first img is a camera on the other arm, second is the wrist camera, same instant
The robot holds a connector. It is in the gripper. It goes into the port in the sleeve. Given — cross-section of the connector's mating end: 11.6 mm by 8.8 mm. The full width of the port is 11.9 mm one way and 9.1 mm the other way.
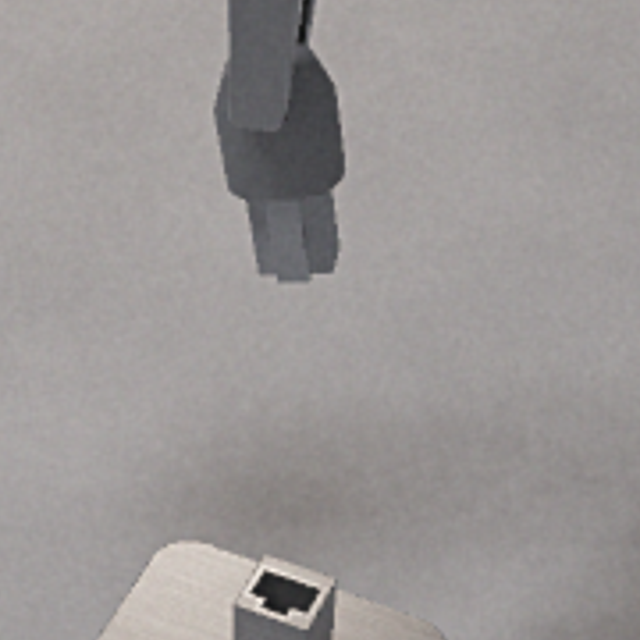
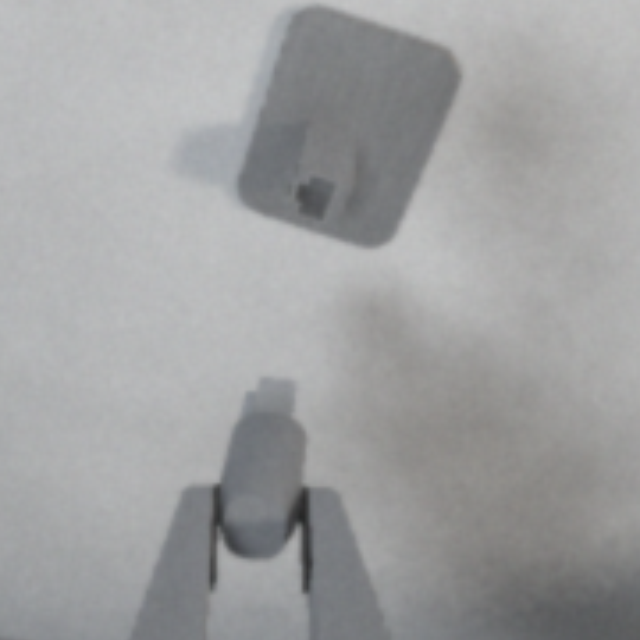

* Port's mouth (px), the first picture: [285, 591]
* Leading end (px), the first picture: [299, 262]
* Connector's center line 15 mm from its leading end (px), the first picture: [286, 178]
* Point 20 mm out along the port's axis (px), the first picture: [288, 517]
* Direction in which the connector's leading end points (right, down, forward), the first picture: [0.22, 0.73, 0.65]
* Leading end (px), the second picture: [276, 404]
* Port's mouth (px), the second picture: [317, 198]
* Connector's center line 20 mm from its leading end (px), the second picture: [264, 471]
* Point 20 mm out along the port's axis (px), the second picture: [309, 239]
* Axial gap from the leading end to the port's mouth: 77 mm
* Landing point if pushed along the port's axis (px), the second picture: [316, 198]
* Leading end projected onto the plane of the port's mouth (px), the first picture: [285, 592]
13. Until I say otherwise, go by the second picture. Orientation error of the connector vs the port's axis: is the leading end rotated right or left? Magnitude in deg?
1° left
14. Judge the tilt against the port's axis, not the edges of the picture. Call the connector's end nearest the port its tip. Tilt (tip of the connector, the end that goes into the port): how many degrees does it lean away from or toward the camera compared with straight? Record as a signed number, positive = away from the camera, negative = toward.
10°
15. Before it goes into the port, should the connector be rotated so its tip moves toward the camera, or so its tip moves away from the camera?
It should be rotated so its tip moves toward the camera.
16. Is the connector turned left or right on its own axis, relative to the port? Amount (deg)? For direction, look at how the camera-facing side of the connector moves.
14° left
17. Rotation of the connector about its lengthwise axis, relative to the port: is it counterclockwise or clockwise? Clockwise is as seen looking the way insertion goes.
Counterclockwise
